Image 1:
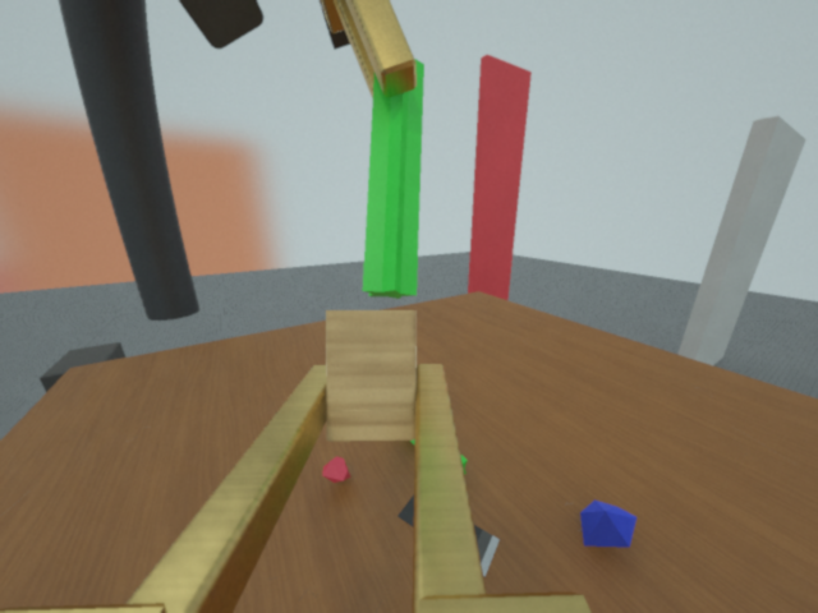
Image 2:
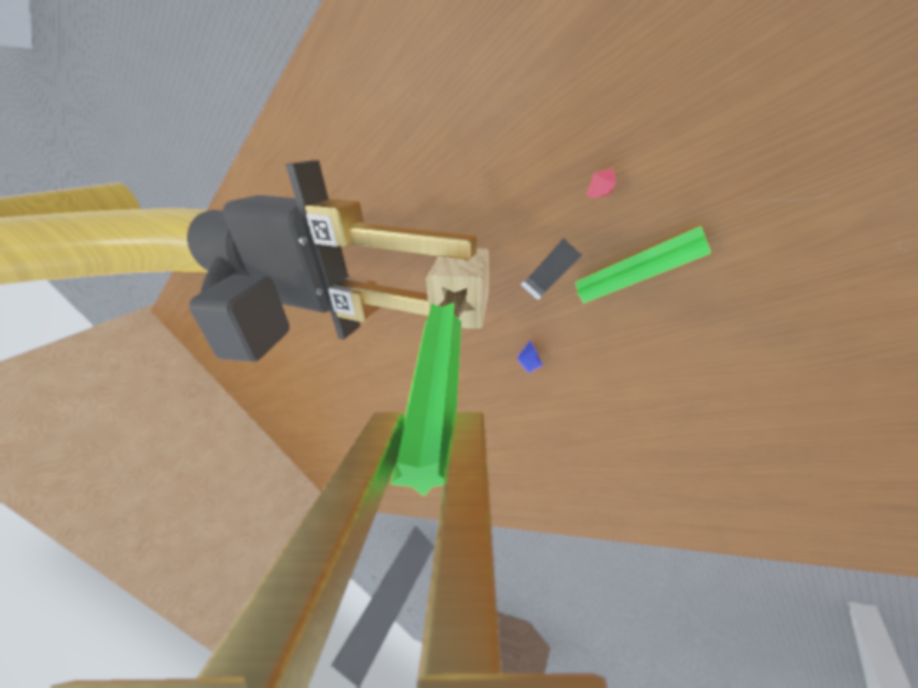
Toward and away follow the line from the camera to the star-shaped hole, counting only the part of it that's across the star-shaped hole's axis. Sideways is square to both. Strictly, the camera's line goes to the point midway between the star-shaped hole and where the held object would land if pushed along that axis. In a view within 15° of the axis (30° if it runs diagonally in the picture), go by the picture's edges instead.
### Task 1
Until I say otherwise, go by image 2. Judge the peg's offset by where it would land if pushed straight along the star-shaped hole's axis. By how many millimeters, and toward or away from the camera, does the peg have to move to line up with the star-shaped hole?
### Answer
7 mm toward the camera.
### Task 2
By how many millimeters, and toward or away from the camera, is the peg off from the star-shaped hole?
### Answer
7 mm away from the camera.
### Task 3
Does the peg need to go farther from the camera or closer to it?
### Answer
Closer to the camera, by 7 mm.
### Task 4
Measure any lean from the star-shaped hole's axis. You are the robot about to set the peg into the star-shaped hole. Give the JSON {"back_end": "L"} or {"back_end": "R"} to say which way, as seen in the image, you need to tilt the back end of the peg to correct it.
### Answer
{"back_end": "L"}
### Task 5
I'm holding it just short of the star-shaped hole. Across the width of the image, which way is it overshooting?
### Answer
To the left.
